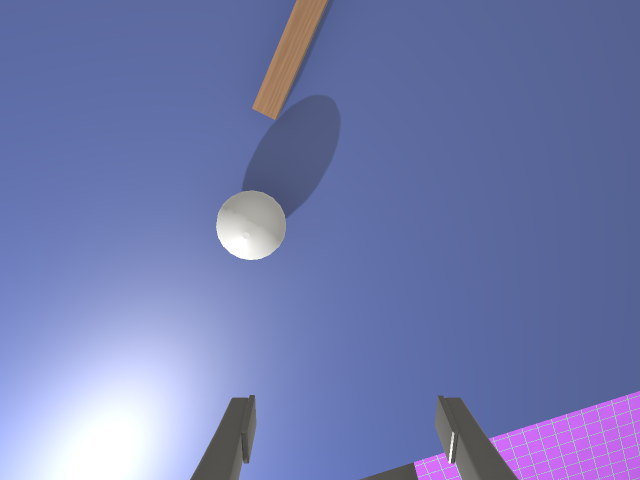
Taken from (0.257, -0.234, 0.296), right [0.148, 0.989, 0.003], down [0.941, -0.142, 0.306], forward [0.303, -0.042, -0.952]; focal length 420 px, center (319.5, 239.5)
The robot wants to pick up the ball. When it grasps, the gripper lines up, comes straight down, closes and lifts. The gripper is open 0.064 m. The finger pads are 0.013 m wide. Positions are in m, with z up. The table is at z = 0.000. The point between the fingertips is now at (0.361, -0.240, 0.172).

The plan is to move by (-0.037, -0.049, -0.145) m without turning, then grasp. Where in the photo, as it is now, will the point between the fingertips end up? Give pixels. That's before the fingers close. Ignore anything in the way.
(251, 222)

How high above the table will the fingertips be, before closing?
0.027 m

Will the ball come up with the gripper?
Yes.
